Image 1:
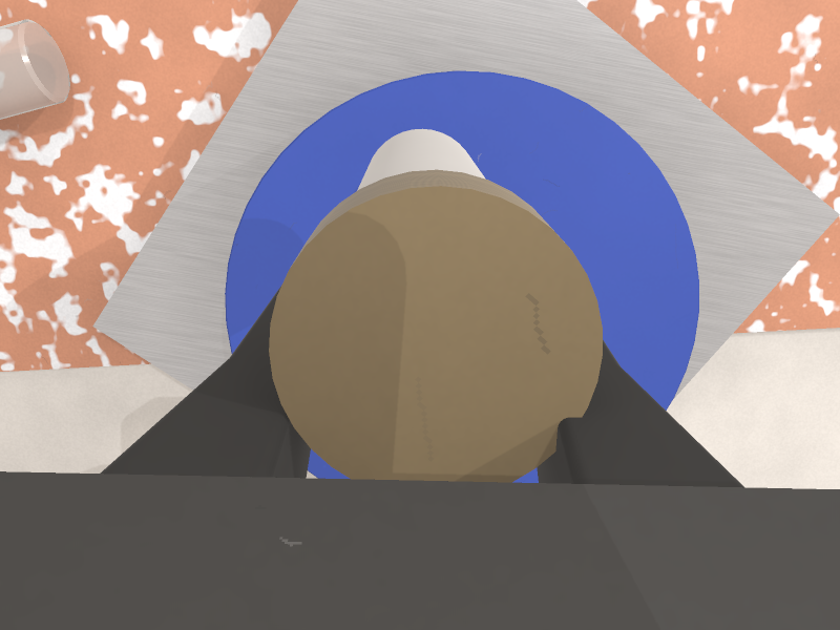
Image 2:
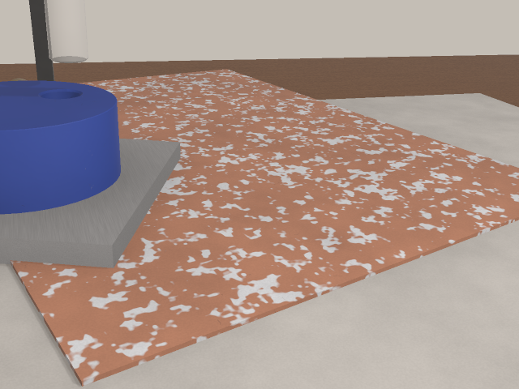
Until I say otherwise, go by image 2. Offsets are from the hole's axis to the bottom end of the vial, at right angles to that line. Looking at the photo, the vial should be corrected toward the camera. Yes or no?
Yes

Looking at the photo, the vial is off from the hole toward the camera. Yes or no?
No

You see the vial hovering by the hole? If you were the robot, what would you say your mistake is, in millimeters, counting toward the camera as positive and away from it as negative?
-2 mm

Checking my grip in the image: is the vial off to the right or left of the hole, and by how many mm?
Right, 6 mm

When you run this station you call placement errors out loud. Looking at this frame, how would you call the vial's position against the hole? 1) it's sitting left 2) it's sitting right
2

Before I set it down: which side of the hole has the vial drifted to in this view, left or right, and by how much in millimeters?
Right, 6 millimeters

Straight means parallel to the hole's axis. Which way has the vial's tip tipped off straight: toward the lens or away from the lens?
Away from the lens, by 2°.

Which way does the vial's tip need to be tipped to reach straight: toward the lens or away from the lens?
Toward the lens, by 2°.

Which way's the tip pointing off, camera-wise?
Away from the camera.
